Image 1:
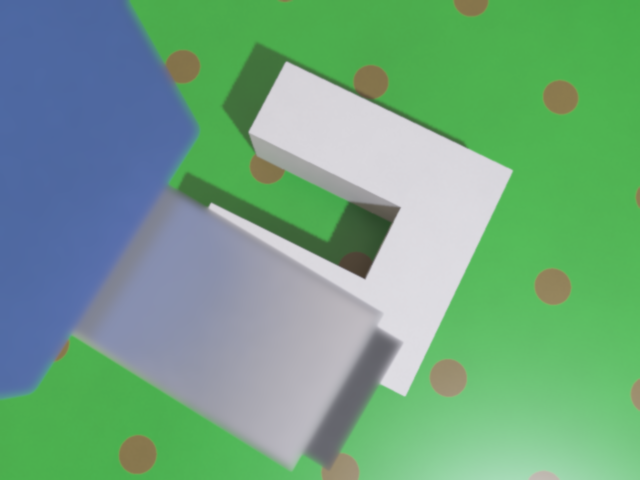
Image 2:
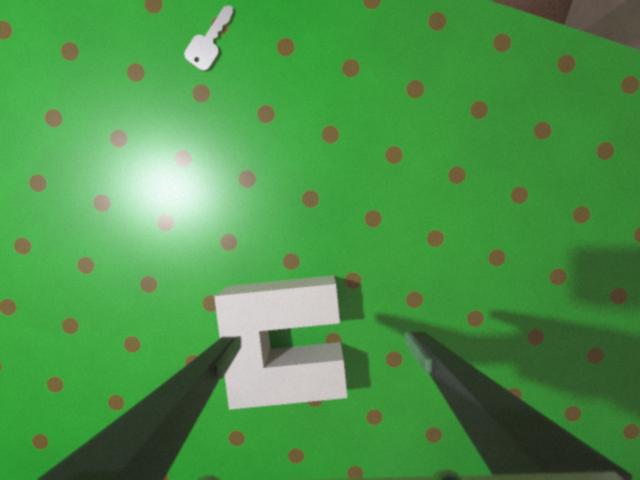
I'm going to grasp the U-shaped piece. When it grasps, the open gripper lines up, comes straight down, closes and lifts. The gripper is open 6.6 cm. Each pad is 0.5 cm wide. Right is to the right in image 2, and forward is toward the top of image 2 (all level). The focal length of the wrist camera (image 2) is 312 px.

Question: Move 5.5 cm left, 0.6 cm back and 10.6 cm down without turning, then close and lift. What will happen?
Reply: A finger hits the U-shaped piece on the way in.

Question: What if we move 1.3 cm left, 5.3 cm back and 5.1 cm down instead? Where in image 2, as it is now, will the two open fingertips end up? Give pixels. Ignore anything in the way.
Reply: (242, 395) and (356, 392)
